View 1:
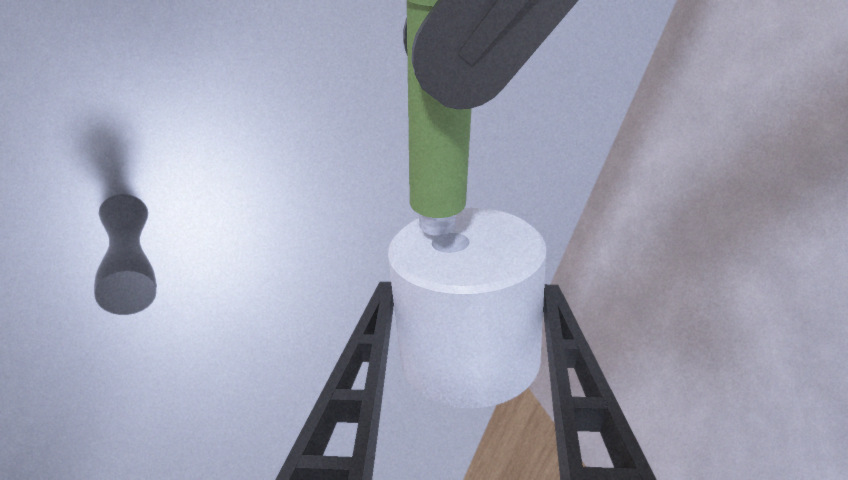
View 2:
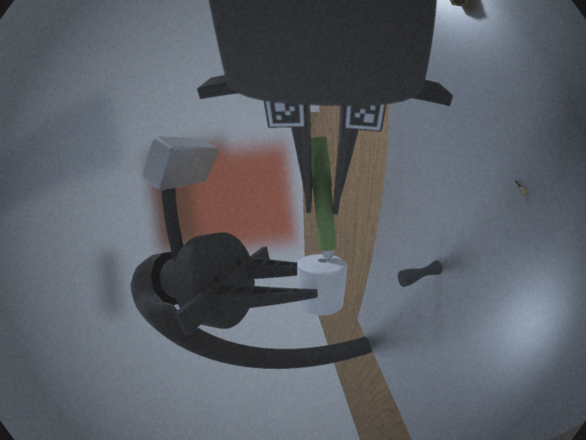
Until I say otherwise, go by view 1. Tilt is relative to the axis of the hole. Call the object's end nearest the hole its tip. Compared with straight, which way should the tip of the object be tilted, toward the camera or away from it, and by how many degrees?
Toward the camera, 7°
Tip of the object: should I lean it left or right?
Right.
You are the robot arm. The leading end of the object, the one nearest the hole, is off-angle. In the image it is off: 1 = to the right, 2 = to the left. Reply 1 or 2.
2
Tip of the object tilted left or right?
Left
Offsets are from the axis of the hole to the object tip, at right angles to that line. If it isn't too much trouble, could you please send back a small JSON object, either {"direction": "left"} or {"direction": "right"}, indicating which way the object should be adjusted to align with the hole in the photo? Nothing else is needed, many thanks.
{"direction": "right"}
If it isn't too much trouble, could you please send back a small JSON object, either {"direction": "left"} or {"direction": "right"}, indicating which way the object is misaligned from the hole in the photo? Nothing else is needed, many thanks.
{"direction": "left"}
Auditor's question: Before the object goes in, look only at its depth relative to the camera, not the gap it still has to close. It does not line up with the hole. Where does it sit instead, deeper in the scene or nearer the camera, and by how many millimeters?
Deeper in the scene, 3.1 mm
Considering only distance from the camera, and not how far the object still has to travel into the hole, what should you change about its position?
Move it closer to the camera
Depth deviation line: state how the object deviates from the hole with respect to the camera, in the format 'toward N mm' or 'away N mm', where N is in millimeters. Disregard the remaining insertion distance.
away 3.1 mm
